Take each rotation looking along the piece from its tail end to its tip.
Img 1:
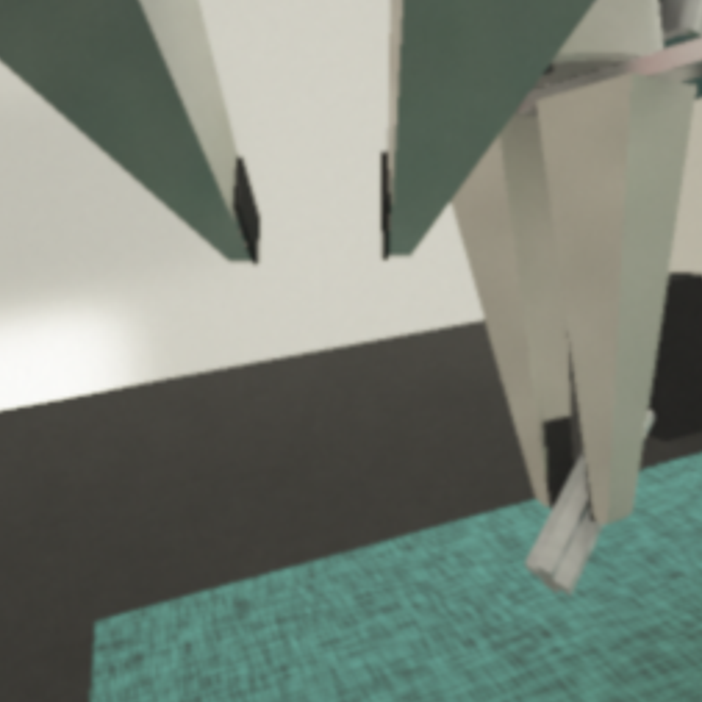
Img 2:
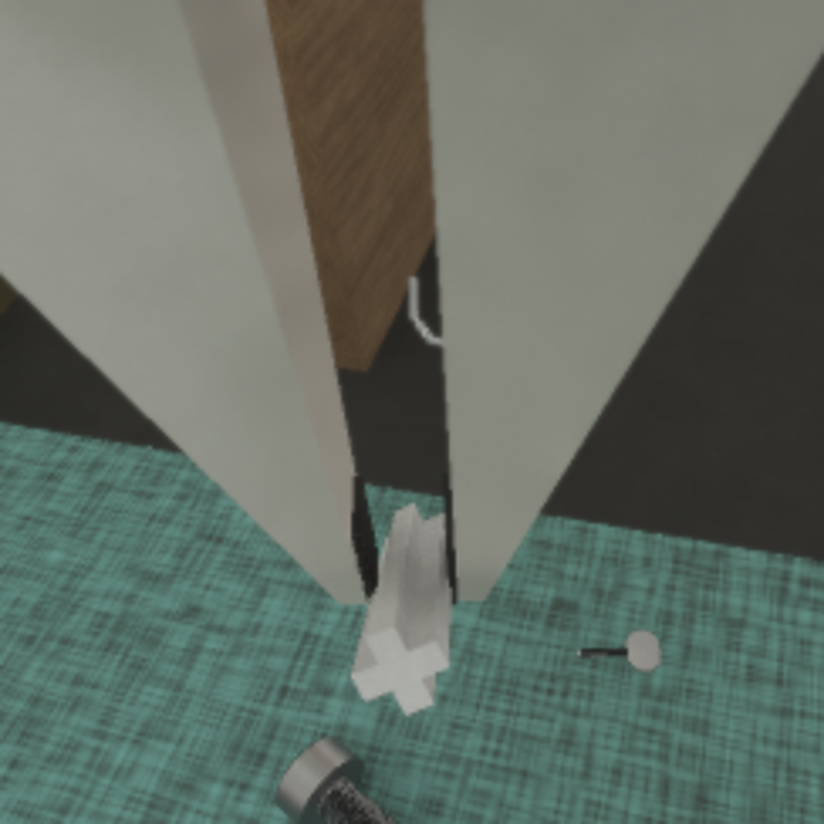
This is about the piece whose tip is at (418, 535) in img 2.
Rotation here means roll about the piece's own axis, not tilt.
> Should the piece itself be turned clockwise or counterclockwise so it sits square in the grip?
Clockwise
